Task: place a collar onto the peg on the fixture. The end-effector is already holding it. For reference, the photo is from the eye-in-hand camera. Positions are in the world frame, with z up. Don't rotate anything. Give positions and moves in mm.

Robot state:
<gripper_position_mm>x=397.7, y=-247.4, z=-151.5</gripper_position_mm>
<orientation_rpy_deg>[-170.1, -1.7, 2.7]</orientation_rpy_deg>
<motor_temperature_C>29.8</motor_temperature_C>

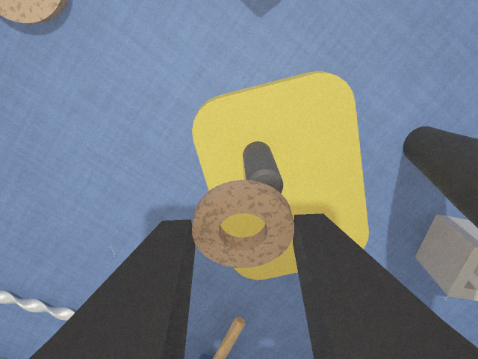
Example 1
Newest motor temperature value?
29.8 C
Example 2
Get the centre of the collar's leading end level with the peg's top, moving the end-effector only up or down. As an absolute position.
x=397.7, y=-247.4, z=-154.6
